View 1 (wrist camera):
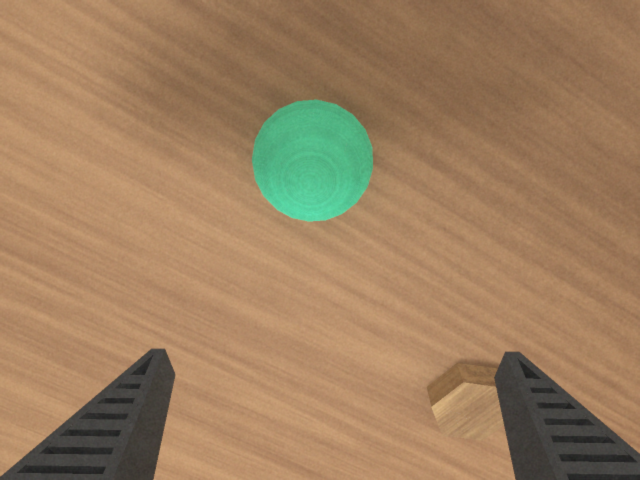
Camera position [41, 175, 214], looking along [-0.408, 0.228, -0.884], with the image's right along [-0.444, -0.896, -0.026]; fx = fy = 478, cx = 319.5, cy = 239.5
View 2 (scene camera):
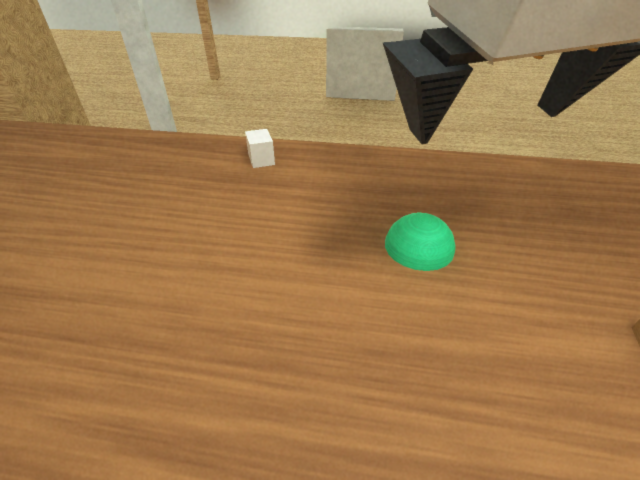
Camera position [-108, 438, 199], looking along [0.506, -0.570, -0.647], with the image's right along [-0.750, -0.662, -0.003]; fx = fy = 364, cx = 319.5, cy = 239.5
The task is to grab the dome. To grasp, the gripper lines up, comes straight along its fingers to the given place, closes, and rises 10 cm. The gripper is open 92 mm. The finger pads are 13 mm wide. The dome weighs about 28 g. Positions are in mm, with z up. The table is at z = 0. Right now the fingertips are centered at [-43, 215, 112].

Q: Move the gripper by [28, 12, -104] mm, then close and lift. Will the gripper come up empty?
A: No

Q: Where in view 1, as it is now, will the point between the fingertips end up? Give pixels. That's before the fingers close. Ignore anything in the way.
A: [283, 170]
